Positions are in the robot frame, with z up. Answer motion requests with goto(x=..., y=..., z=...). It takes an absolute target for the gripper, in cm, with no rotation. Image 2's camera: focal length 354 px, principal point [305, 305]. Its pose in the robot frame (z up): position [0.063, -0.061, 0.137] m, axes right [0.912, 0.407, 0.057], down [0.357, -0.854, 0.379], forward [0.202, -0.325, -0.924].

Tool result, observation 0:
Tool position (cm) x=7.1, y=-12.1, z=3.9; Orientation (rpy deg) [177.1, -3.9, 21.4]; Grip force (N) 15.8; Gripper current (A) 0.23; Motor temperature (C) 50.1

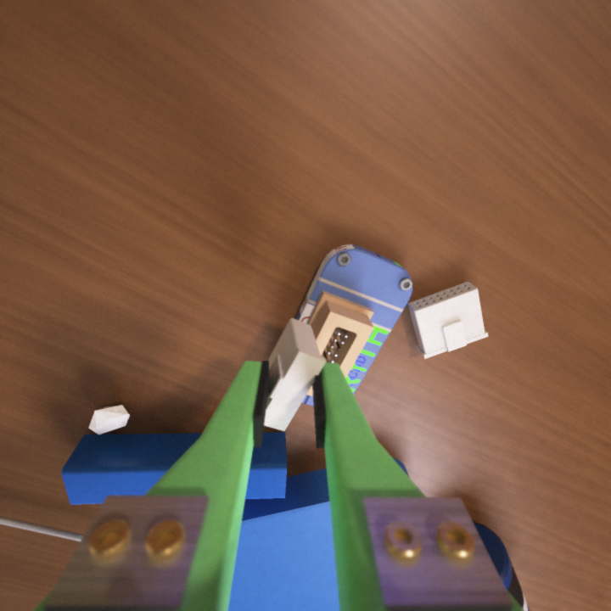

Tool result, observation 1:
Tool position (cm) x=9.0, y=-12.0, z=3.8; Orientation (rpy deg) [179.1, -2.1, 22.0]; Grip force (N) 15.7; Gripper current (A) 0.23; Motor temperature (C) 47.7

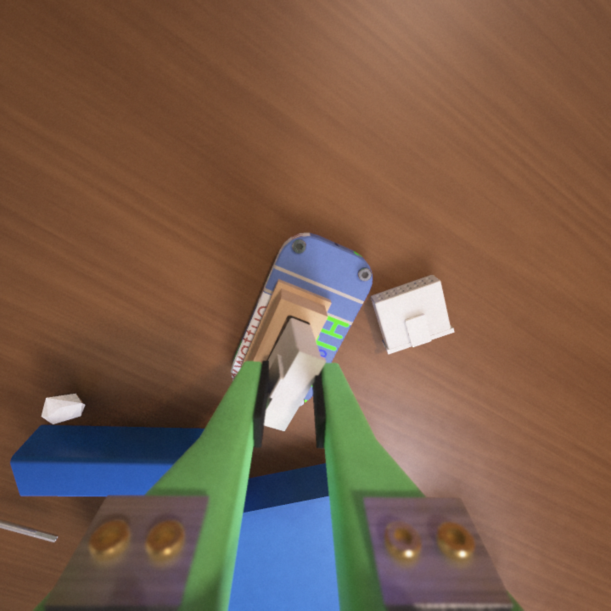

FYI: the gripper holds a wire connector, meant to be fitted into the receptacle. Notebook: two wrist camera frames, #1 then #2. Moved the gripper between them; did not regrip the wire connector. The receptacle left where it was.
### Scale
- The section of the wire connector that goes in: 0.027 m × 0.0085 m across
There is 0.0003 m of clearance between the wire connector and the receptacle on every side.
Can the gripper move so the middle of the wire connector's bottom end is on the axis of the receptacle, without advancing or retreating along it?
goto(x=9.0, y=-12.0, z=3.8)
